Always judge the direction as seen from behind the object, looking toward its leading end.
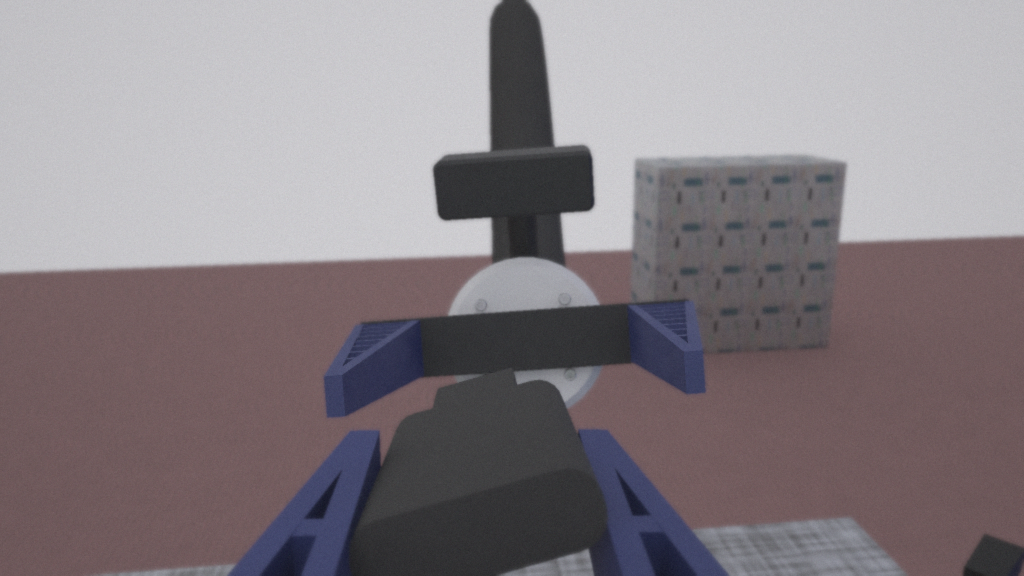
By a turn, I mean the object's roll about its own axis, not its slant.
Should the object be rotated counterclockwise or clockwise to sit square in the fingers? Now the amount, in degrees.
Clockwise, 16°
